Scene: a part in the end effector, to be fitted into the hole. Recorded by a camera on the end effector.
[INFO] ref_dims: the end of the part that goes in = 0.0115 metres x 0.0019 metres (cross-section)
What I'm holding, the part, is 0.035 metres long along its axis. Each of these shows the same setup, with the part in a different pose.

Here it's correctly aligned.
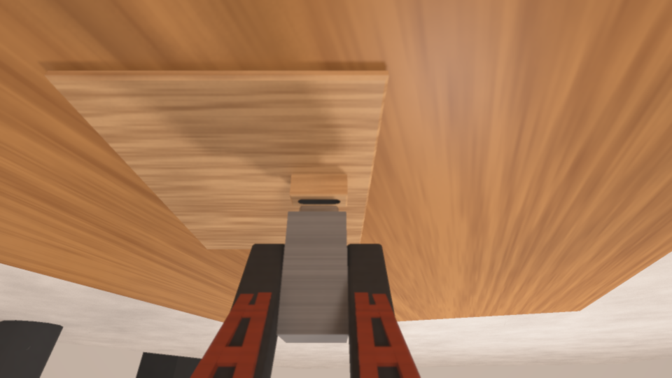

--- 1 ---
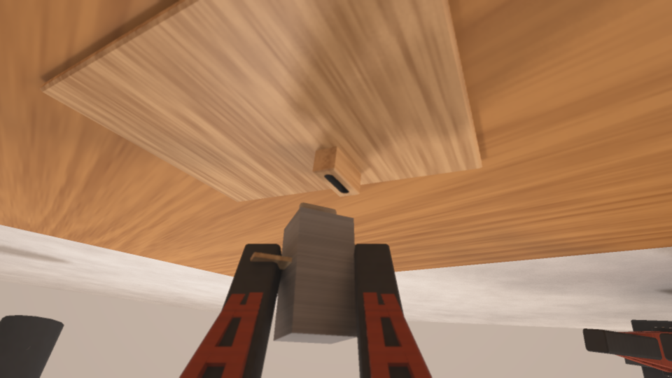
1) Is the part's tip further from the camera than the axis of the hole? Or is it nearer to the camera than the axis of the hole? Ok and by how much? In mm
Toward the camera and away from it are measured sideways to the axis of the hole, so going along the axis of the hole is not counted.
Further, 3 mm
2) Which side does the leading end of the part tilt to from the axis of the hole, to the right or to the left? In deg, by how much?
Left, 5 degrees
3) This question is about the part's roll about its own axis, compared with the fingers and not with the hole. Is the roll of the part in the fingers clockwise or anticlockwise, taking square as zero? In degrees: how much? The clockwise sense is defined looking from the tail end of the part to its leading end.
Clockwise, 24 degrees
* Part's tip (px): (318, 207)
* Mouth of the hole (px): (337, 184)
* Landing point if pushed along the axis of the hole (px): (321, 186)
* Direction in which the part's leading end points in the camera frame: [0.00, -0.85, 0.53]
